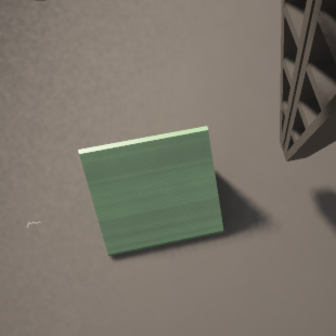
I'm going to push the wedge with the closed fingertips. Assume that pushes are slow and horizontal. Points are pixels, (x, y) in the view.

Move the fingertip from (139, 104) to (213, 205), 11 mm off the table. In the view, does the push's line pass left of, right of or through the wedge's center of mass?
Right of it

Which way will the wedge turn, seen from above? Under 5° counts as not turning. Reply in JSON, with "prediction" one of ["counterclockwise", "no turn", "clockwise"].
{"prediction": "clockwise"}
